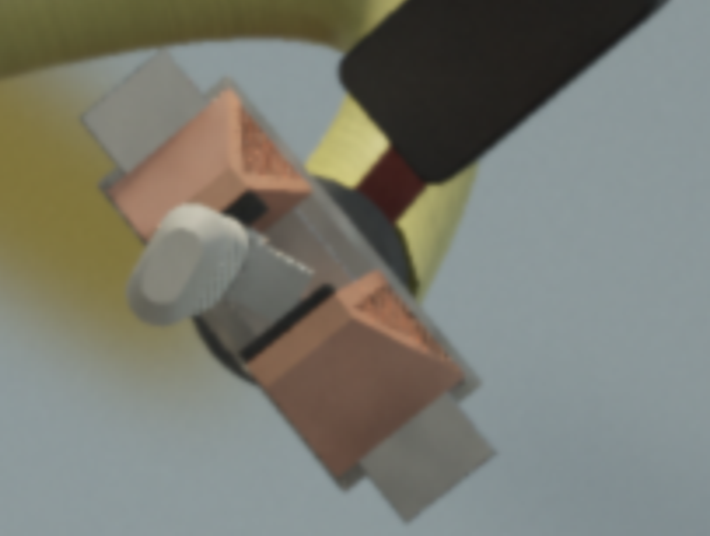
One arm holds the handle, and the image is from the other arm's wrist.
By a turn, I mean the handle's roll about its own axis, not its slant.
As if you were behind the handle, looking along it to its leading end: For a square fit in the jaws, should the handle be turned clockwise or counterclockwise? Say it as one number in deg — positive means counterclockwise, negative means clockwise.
21

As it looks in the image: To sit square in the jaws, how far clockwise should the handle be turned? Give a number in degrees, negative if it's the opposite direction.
21

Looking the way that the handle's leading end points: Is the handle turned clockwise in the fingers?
Yes
